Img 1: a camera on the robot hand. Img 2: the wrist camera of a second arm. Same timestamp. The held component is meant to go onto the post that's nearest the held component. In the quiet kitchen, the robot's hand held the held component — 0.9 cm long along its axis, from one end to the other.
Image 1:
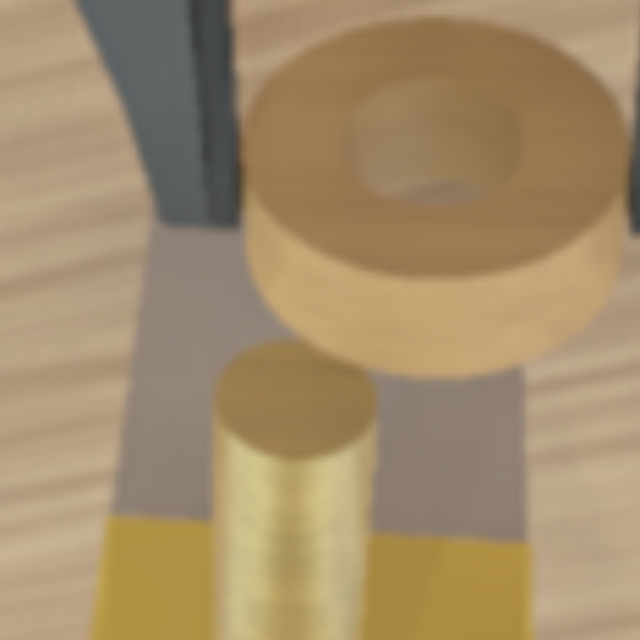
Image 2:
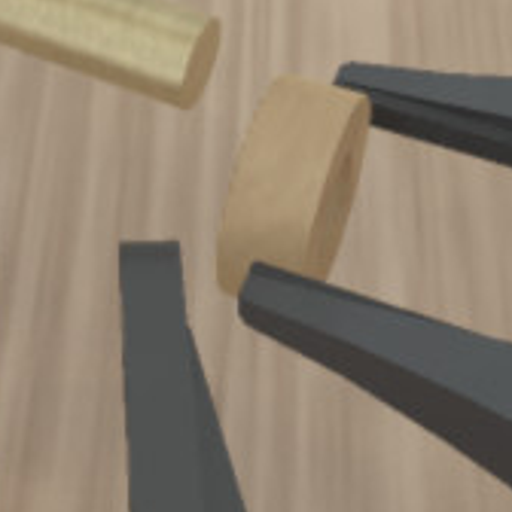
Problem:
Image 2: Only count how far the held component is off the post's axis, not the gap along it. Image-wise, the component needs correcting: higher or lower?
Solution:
Higher
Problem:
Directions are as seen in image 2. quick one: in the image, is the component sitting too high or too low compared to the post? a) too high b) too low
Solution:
b
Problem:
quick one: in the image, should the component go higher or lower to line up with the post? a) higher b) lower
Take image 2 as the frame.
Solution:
a
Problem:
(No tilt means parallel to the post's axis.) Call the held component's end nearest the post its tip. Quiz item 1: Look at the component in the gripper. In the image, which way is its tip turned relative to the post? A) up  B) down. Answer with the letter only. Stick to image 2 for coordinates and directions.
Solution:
B
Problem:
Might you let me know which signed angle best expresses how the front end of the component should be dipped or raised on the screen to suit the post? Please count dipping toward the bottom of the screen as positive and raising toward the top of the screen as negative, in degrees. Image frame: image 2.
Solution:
-3°
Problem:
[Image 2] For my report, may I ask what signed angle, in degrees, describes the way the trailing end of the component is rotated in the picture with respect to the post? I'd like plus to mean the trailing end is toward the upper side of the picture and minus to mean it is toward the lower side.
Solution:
+3°
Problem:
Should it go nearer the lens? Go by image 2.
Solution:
No
